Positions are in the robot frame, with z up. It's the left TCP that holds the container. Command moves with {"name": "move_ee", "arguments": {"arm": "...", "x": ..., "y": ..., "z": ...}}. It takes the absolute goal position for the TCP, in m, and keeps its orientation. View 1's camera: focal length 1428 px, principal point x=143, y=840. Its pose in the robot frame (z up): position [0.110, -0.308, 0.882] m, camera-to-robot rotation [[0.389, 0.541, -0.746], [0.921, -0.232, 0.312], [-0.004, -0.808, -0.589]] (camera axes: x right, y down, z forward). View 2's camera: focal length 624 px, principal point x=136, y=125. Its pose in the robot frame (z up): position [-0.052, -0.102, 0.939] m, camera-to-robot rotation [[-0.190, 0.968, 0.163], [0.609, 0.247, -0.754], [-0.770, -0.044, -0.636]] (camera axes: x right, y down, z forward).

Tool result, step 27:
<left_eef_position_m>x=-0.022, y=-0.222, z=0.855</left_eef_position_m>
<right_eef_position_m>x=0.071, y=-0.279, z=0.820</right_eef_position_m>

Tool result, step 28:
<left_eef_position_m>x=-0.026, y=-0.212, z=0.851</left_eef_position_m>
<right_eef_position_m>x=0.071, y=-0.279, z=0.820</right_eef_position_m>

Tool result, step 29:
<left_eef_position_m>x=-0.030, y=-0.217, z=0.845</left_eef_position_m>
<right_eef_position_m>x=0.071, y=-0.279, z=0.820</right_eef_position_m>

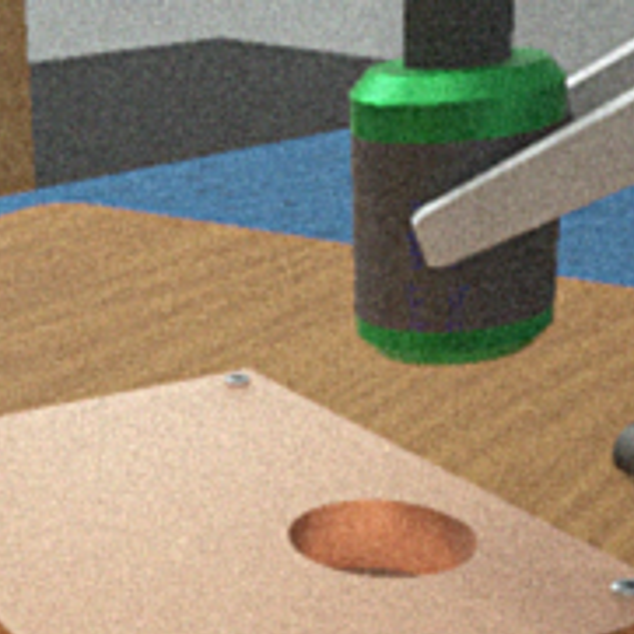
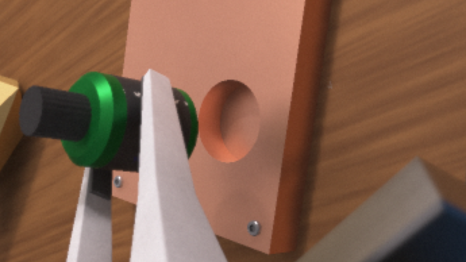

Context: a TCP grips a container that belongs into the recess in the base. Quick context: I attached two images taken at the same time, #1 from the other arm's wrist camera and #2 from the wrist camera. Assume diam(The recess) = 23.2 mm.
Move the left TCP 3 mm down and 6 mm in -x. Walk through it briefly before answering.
Now at x=-0.030, y=-0.217, z=0.845
Move by x=-0.006, y=0.000, z=-0.003
x: -0.030 - 0.006 = -0.036
y: -0.217 + 0.000 = -0.217
z: 0.845 - 0.003 = 0.842
=> {"name": "move_ee", "arguments": {"arm": "left", "x": -0.036, "y": -0.217, "z": 0.842}}
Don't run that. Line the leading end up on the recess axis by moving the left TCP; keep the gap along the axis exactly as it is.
{"name": "move_ee", "arguments": {"arm": "left", "x": -0.033, "y": -0.222, "z": 0.845}}
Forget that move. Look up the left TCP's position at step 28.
x=-0.026, y=-0.212, z=0.851
